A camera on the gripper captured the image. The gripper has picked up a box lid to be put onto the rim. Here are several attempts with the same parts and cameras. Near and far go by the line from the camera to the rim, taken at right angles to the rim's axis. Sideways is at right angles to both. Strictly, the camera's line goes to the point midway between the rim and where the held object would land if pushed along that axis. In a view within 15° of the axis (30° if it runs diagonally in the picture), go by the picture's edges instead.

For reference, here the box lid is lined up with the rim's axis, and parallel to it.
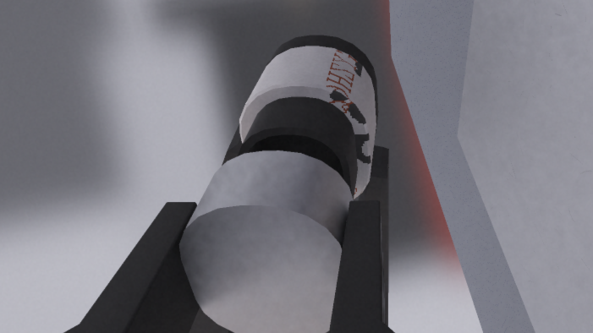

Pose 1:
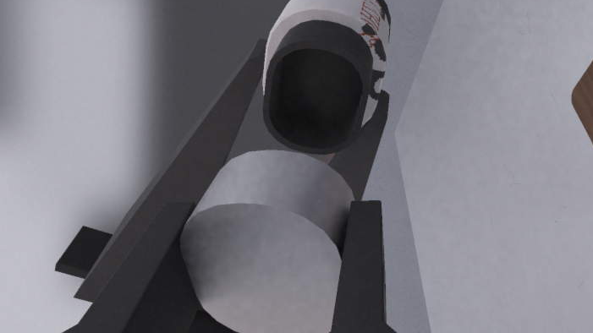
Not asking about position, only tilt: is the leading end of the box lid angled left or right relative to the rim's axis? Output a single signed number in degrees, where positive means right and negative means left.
+4
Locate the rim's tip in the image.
(315, 101)

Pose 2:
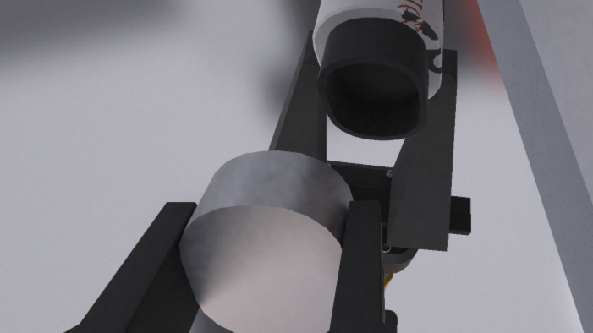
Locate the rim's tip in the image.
(374, 103)

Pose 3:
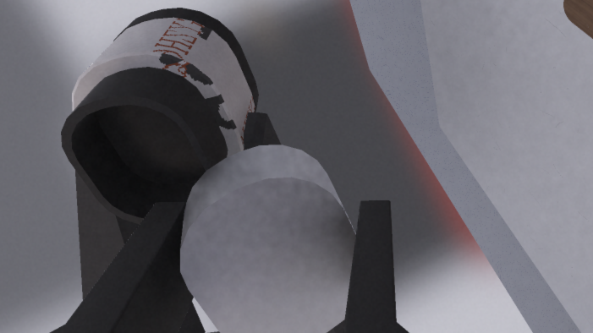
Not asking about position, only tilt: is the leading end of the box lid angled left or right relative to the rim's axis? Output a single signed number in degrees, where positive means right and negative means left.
-8
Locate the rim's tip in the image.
(143, 165)

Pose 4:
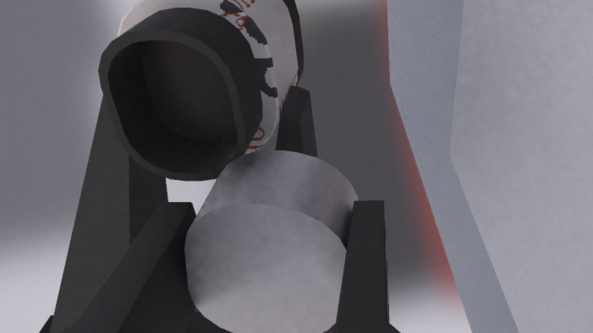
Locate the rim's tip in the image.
(175, 111)

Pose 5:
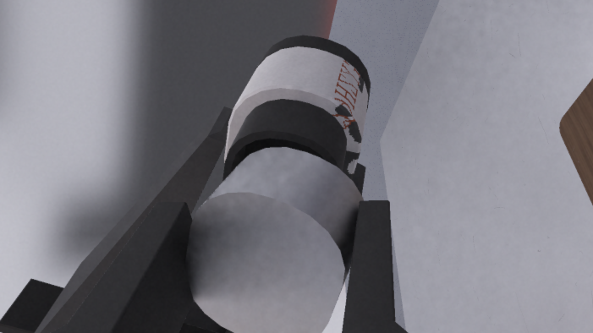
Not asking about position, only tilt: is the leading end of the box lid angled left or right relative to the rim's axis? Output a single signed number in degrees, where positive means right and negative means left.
+12
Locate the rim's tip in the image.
(279, 191)

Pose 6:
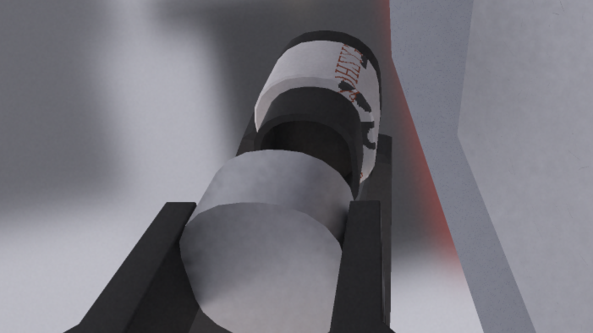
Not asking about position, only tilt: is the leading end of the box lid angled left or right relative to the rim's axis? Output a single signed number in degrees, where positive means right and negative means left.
+1
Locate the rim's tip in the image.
(307, 168)

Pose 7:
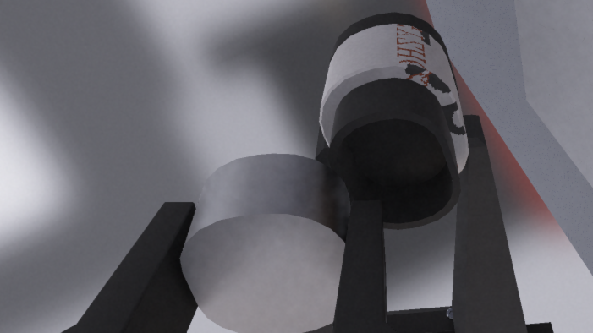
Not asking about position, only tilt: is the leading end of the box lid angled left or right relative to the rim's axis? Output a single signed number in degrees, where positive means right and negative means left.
-5
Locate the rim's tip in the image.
(396, 175)
